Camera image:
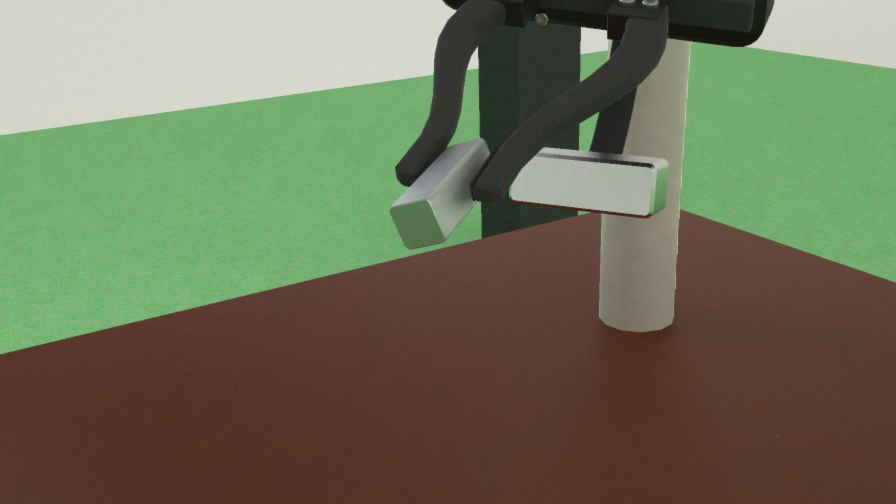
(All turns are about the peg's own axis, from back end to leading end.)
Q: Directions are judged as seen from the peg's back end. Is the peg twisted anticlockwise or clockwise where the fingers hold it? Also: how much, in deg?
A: Clockwise, 23 degrees
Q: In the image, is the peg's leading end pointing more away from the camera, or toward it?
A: Toward
